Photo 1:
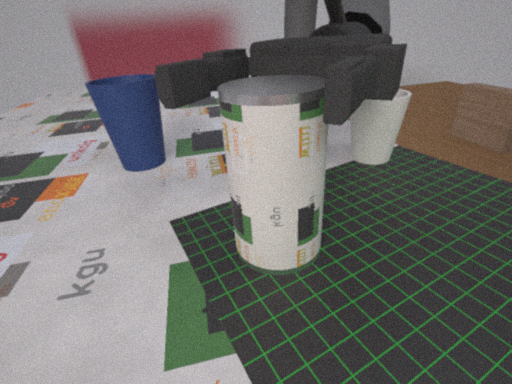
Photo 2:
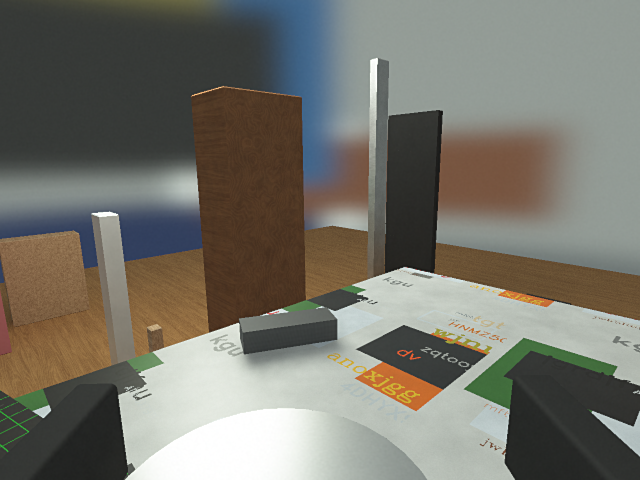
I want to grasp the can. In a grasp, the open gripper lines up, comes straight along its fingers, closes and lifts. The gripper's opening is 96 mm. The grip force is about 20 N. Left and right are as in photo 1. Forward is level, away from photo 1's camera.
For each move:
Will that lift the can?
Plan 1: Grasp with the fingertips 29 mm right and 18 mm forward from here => Yes
